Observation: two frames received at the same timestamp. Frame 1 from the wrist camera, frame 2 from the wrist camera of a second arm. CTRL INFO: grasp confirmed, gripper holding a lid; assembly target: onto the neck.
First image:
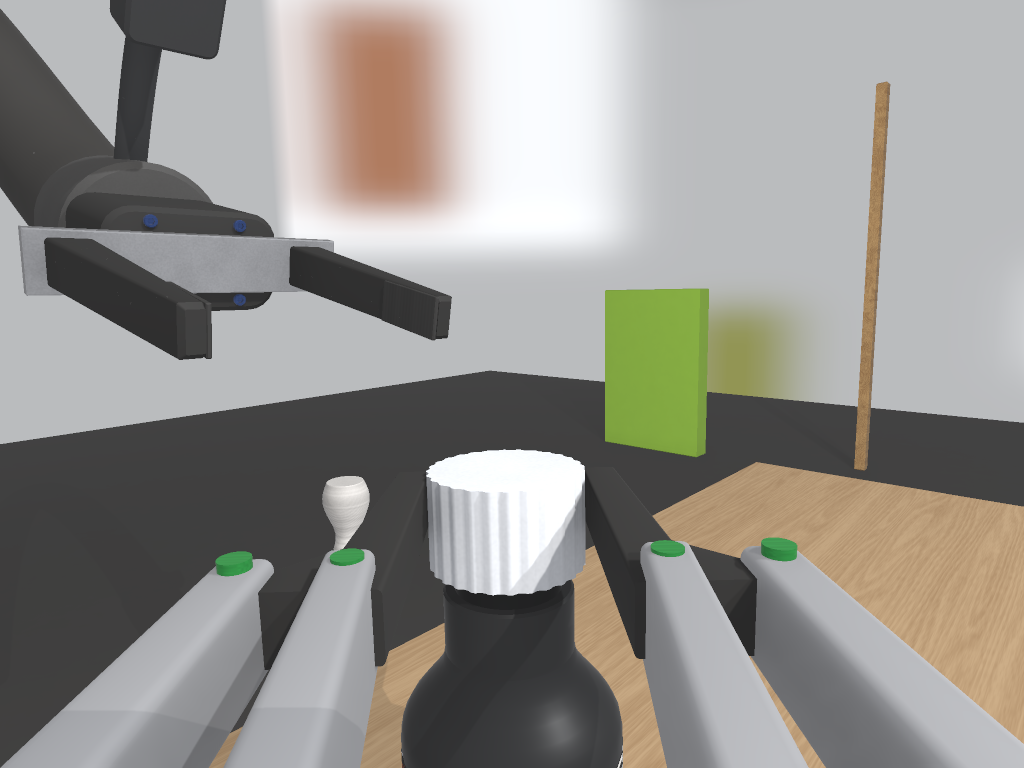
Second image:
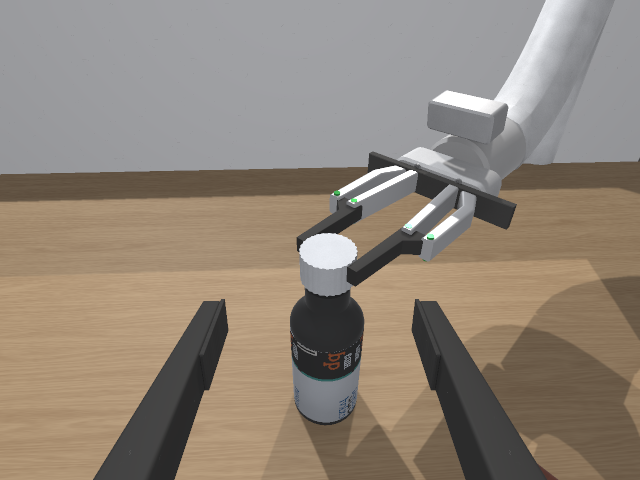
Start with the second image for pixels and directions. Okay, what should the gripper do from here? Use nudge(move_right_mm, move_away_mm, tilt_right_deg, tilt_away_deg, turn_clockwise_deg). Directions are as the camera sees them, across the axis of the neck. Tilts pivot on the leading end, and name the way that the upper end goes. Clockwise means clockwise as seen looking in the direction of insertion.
nudge(0.0, 0.1, 0, 0, 0)
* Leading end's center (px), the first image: (507, 559)
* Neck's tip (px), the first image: (508, 583)
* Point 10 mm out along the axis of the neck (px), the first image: (507, 539)
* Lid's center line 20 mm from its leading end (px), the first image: (505, 468)
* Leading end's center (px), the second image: (327, 276)
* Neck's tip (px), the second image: (327, 283)
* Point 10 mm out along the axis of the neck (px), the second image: (328, 270)
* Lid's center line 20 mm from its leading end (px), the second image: (328, 250)
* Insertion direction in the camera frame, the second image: [0.00, 0.80, 0.60]
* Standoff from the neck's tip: 5.4 mm
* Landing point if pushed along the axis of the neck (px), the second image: (327, 283)
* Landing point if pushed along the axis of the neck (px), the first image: (508, 583)
